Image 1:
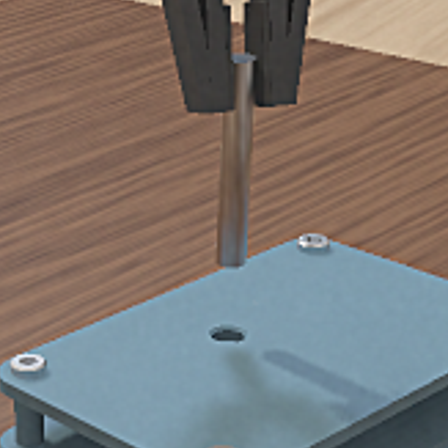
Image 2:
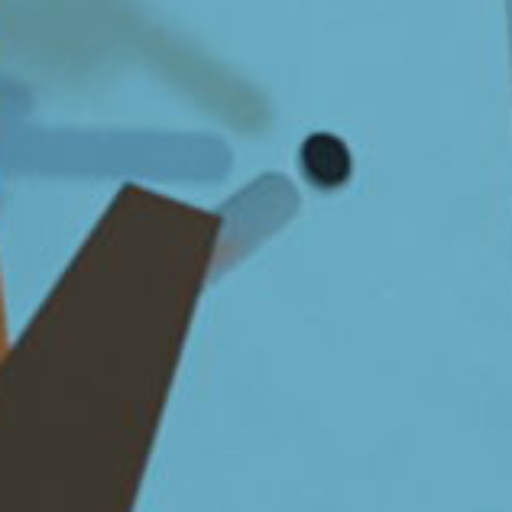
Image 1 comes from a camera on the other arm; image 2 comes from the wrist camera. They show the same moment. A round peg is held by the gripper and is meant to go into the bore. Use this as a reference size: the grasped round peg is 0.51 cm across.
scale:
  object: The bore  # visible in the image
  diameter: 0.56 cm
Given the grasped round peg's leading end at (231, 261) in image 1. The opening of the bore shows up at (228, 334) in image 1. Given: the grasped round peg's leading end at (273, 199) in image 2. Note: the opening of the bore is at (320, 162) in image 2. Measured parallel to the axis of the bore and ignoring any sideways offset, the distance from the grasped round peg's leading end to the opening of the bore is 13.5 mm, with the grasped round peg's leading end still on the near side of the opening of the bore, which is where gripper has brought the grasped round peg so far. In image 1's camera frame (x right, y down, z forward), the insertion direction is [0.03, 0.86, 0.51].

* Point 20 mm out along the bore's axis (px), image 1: (234, 225)
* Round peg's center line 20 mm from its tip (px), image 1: (236, 147)
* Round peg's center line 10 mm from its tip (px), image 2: (233, 230)
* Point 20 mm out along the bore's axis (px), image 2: (246, 221)
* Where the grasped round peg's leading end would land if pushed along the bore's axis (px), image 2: (322, 161)
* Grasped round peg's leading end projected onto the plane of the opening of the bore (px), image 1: (227, 334)
